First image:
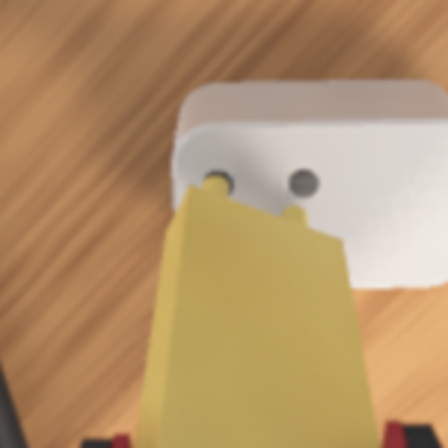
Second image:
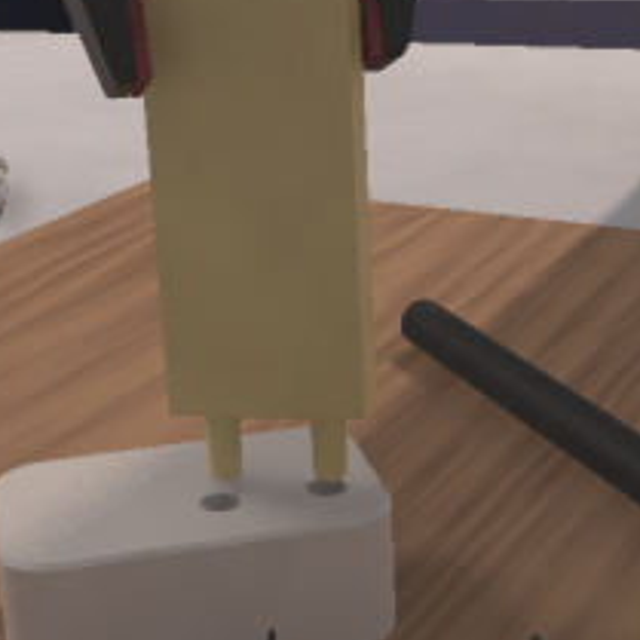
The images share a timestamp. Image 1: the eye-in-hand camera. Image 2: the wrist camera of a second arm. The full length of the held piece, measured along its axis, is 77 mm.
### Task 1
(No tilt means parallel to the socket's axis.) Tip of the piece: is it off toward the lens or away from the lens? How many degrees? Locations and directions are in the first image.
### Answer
Toward the lens, 3°
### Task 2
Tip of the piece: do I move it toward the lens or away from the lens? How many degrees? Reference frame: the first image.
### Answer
Away from the lens, 3°
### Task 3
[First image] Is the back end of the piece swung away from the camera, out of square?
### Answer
Yes
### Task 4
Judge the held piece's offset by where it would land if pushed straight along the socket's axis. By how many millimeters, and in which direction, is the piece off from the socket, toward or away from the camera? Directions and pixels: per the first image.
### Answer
3 mm away from the camera
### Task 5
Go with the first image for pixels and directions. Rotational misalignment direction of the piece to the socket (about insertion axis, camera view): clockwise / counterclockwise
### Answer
clockwise
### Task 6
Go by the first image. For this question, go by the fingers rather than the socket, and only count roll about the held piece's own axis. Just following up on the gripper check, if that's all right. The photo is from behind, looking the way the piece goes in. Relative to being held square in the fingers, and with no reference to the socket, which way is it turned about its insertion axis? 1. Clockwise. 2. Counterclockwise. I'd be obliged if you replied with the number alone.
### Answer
1
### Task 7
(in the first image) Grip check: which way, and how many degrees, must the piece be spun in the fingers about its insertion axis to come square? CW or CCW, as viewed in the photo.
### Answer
CCW 24°
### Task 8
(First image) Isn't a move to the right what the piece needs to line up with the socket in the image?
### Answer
Yes
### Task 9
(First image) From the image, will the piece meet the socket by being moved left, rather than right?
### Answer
No
